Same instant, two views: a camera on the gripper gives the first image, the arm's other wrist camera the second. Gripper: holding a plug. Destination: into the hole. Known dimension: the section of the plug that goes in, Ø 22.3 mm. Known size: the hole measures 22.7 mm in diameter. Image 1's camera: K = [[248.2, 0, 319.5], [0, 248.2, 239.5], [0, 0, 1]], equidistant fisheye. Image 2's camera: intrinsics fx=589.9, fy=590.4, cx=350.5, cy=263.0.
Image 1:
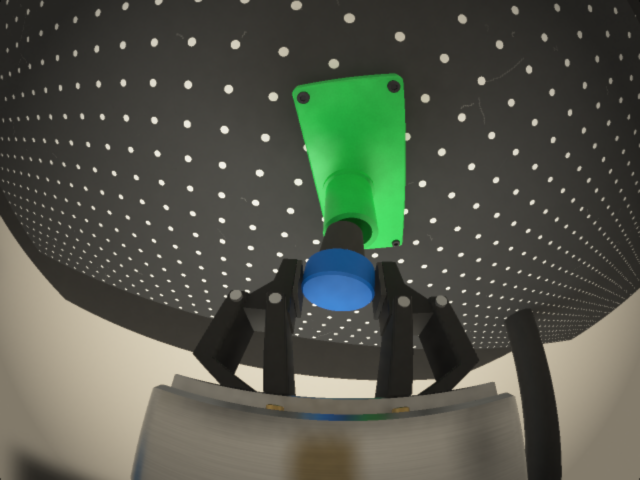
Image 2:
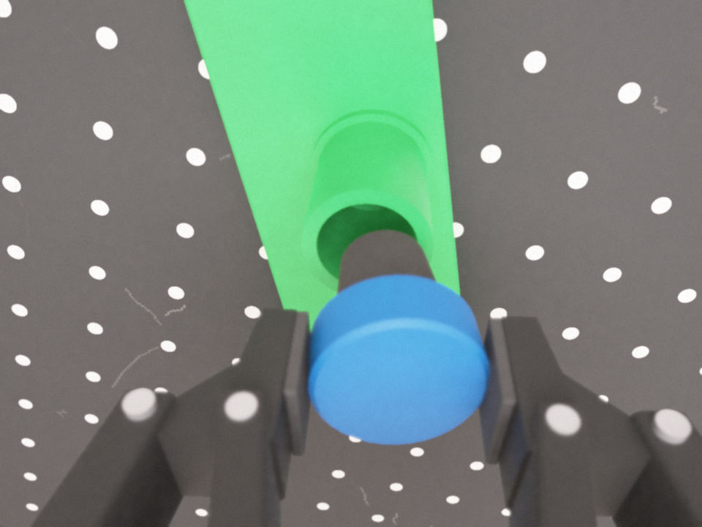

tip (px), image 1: (344, 234)
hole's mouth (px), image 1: (350, 233)
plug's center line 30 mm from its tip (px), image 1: (338, 283)
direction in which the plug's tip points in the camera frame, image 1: [0.14, -0.72, 0.68]
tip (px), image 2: (383, 266)
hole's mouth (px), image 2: (367, 247)
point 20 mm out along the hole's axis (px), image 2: (363, 306)
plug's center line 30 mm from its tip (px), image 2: (396, 366)
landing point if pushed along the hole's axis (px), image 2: (383, 257)
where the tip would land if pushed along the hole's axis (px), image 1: (344, 230)
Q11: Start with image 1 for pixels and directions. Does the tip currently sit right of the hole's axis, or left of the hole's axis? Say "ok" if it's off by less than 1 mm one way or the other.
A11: left
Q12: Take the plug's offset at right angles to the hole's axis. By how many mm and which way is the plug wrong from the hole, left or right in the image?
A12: 3.5 mm left
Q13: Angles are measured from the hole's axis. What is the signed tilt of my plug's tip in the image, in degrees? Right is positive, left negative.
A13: 5.2°
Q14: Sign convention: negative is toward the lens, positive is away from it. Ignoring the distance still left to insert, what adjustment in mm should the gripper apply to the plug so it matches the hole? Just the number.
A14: 2.8
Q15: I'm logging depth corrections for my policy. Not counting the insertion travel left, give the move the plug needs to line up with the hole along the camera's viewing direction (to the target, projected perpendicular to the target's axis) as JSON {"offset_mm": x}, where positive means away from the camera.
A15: {"offset_mm": 2.8}
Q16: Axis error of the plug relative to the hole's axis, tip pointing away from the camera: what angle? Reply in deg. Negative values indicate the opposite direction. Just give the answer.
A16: +0.8
